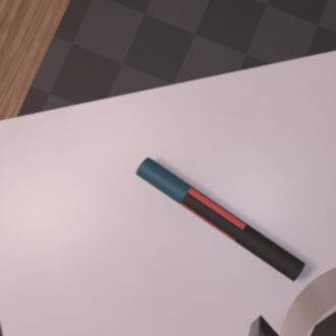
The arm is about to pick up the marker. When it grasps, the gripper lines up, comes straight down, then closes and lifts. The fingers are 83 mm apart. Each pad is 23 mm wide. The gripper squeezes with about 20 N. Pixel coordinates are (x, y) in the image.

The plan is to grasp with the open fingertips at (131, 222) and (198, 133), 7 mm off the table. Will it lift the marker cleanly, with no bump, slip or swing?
Yes.
